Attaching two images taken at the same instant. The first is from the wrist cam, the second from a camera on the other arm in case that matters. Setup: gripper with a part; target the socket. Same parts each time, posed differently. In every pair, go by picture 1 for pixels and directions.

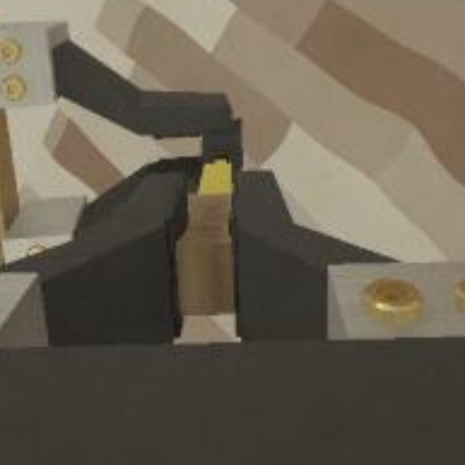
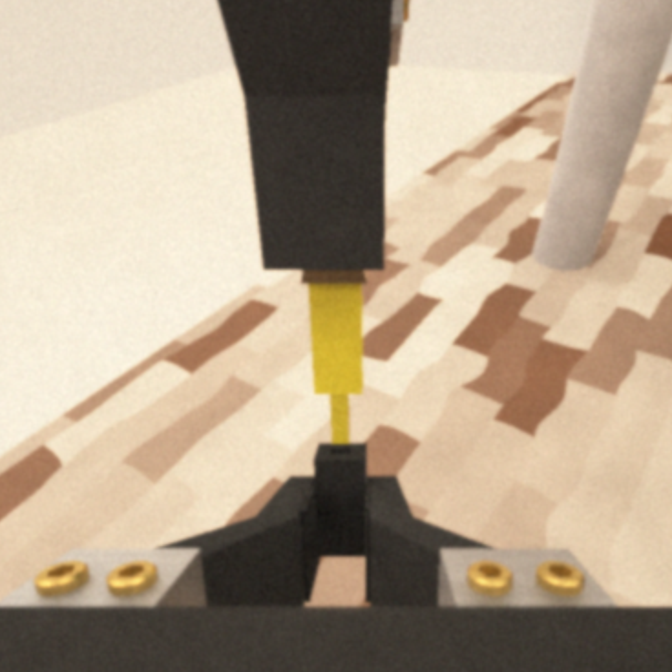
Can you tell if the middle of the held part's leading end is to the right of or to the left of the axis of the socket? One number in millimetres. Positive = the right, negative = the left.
0.0
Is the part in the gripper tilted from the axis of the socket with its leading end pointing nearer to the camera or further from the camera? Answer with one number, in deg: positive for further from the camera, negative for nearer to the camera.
0
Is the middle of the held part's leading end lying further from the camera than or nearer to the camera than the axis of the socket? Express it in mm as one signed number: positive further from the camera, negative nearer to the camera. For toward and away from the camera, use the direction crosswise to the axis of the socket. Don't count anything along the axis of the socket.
0.0
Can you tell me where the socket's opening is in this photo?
(221, 165)
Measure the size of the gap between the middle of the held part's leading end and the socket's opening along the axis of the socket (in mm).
2.0

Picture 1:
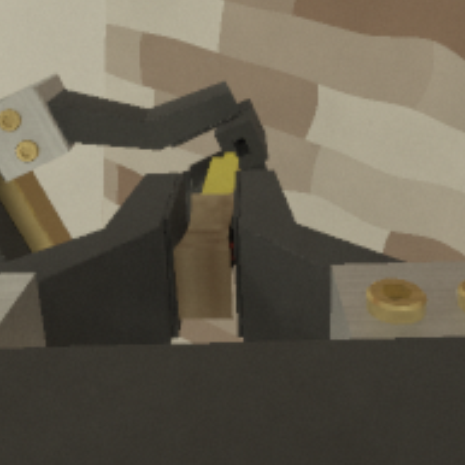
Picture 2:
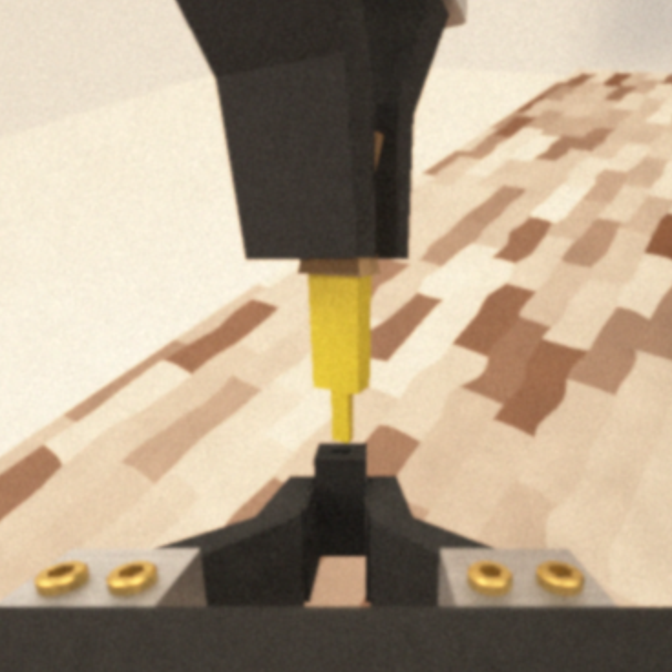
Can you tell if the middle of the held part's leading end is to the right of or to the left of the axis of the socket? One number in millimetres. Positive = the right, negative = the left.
-2.4
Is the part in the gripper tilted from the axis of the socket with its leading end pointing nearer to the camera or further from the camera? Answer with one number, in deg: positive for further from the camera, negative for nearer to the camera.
-3
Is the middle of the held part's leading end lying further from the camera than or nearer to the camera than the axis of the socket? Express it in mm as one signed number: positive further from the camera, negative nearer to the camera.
1.9
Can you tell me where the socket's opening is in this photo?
(241, 147)
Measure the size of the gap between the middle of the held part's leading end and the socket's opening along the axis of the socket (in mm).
3.8
